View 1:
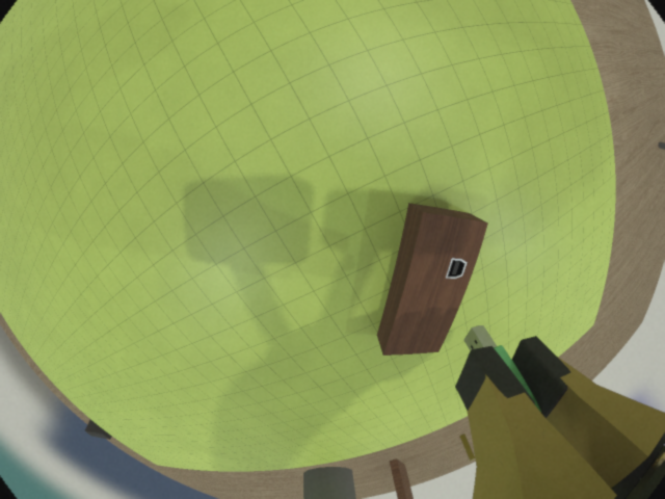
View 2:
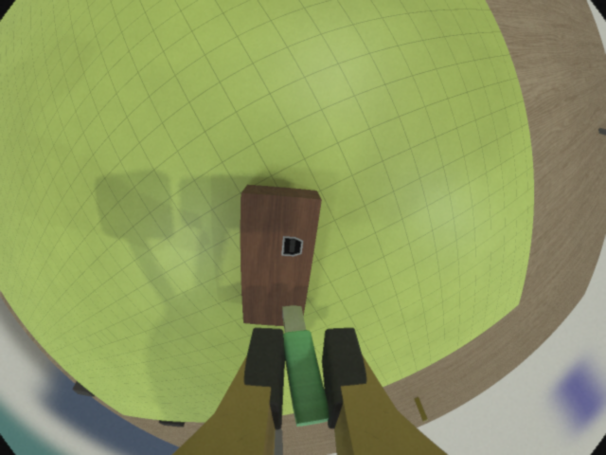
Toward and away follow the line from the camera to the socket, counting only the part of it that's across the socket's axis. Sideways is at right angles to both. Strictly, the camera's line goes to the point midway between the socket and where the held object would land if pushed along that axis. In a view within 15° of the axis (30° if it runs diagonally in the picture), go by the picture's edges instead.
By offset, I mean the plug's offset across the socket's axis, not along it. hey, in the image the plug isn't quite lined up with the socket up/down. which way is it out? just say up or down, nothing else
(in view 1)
down
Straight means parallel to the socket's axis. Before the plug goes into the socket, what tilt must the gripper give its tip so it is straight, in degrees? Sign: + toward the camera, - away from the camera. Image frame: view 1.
-12°
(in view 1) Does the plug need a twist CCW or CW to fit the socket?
It needs a 5° twist CW.
